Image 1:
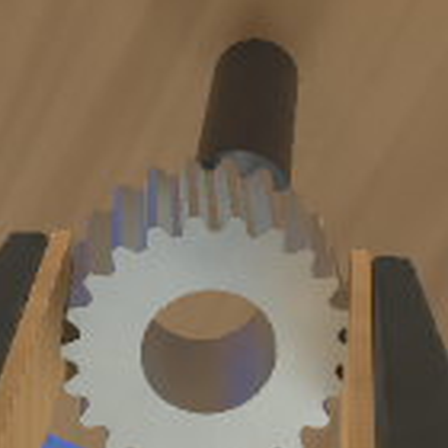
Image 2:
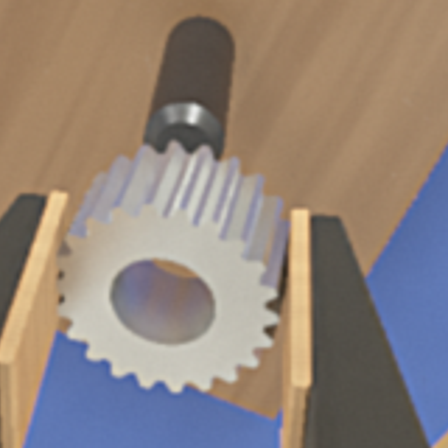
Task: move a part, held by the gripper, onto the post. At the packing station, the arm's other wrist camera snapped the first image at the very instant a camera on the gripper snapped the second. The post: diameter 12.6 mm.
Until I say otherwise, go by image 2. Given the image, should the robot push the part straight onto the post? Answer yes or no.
No. Swing the part's back end 6.6° right and 4.7° towards the camera, pivoting on its leading end. Shift the part 0.3 cm left and 0.2 cm towards the camera. Then guide it straight on.
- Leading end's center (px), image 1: (203, 282)
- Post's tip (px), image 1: (237, 204)
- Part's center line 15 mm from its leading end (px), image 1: (208, 350)
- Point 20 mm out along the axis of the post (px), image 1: (225, 288)
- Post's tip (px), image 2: (183, 147)
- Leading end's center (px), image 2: (186, 236)
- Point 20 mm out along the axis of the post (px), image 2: (171, 211)
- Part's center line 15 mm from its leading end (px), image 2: (163, 301)
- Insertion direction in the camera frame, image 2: [0.03, -0.31, 0.95]
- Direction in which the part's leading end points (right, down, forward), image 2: [0.16, -0.37, 0.92]
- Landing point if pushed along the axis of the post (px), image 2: (197, 160)
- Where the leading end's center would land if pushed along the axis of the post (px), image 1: (219, 187)
